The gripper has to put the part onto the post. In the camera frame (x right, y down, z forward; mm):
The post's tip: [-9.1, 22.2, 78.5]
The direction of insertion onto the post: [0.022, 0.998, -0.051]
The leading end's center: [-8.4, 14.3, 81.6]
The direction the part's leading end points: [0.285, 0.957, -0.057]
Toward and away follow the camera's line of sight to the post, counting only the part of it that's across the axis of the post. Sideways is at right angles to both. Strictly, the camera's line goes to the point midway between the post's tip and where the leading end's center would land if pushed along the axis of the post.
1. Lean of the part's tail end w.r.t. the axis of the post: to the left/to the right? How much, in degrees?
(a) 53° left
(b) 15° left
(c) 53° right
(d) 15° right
b
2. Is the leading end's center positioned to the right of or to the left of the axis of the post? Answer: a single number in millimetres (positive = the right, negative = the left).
1.2
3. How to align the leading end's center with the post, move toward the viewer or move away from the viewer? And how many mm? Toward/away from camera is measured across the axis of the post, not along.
Toward, 2.6 mm
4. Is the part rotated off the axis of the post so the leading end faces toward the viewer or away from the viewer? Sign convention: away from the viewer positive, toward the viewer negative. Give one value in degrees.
-2
